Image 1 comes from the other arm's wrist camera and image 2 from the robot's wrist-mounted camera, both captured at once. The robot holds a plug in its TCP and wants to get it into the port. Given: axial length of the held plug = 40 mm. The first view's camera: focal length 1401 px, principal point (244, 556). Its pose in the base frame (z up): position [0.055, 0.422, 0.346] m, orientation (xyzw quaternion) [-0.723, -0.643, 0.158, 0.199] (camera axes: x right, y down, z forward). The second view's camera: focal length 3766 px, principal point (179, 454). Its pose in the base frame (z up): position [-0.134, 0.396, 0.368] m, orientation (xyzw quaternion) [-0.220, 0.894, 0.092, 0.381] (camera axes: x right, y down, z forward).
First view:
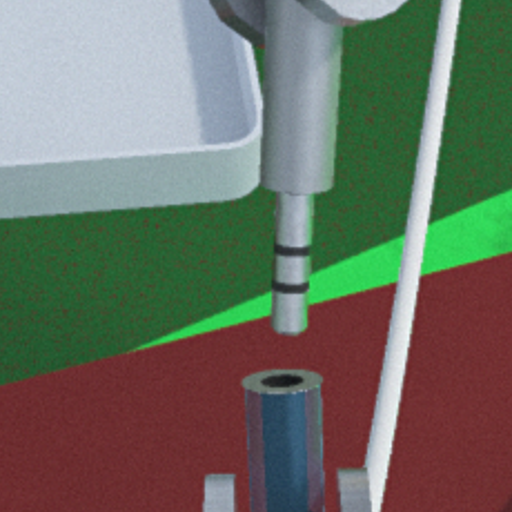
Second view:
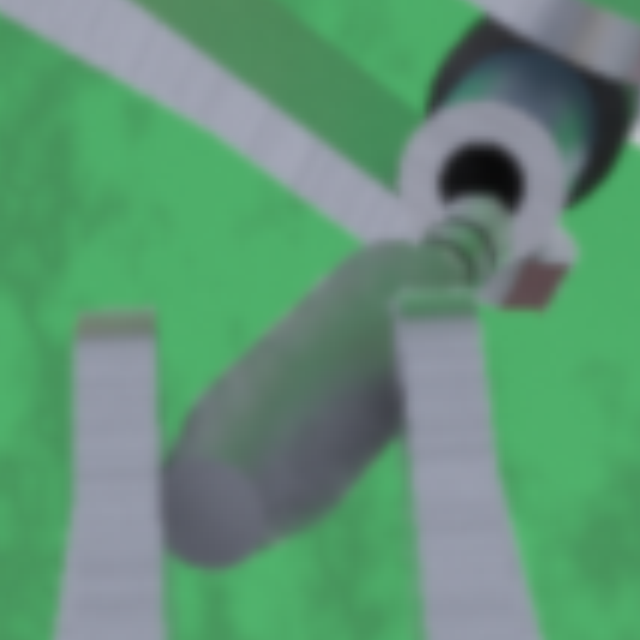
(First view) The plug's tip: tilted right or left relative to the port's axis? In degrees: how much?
5° left
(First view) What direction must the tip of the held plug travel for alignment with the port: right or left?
Left
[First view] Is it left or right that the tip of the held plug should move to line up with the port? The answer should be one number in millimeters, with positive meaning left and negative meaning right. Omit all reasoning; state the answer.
0.8
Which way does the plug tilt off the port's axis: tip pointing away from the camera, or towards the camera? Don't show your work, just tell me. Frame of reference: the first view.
Away
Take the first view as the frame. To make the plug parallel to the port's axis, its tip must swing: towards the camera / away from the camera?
Towards
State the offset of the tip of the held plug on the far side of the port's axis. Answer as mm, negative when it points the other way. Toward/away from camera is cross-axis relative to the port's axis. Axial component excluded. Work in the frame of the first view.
1.1
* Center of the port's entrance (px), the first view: (282, 381)
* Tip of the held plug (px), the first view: (288, 330)
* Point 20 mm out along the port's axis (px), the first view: (273, 168)
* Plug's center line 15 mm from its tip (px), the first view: (296, 172)
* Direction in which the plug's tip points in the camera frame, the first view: [-0.04, 0.88, 0.48]
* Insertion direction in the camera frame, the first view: [0.05, 0.91, 0.41]
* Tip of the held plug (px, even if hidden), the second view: (480, 231)
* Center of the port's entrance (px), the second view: (482, 184)
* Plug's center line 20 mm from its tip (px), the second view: (359, 356)
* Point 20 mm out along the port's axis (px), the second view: (416, 284)
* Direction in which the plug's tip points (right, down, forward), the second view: [0.32, -0.31, 0.90]
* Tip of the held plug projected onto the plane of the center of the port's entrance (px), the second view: (494, 209)
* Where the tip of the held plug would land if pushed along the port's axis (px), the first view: (290, 377)
